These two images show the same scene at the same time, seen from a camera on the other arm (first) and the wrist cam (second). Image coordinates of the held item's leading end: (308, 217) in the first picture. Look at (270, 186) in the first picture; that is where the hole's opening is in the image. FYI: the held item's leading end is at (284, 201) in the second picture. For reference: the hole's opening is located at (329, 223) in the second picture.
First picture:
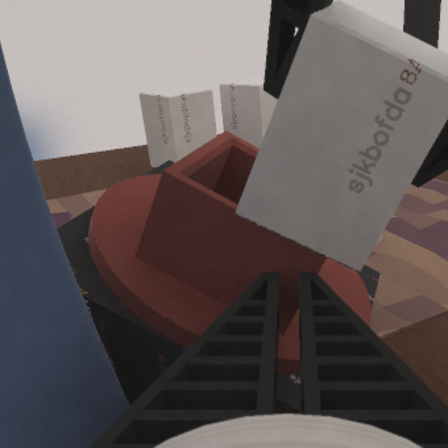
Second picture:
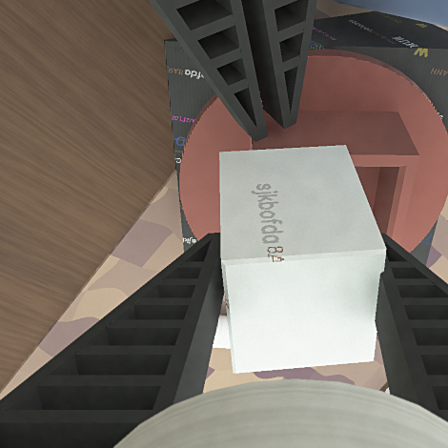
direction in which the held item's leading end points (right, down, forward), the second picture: [-0.11, -0.62, 0.78]
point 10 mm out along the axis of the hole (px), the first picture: (281, 161)
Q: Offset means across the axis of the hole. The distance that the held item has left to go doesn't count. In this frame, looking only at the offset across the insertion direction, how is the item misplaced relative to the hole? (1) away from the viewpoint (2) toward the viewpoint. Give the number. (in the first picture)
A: 2
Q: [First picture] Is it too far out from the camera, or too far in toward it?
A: Too far in toward the camera, 12 mm.
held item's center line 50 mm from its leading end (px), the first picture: (376, 74)
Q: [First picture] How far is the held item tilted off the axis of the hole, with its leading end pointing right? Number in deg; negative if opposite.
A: 1.8
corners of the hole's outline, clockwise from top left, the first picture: (186, 173), (233, 140), (338, 197), (314, 242)
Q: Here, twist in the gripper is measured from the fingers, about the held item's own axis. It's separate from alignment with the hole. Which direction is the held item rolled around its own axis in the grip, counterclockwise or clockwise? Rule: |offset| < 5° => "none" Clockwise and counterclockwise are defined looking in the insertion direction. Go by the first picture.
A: none
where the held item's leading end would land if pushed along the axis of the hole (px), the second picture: (283, 198)
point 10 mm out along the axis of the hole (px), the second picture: (332, 239)
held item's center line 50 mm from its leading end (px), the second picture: (300, 292)
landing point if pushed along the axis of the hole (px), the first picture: (307, 220)
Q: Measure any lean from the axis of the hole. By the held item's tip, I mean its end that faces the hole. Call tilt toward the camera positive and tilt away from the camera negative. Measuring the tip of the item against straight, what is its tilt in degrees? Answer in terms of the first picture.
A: -1.8°
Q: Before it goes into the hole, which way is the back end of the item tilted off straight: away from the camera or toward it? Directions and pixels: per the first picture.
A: The back end is tilted 1.8° toward the camera.
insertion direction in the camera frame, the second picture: [-0.08, -0.64, 0.76]
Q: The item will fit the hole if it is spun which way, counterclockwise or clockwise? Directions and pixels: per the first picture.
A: clockwise
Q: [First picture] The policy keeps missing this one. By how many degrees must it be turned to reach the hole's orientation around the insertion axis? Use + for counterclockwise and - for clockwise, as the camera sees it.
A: -3.2°
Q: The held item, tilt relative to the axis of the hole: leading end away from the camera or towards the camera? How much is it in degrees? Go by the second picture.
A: away, 1.6°
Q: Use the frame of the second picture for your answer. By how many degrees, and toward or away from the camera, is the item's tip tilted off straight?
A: 1.6 degrees, away from the camera.
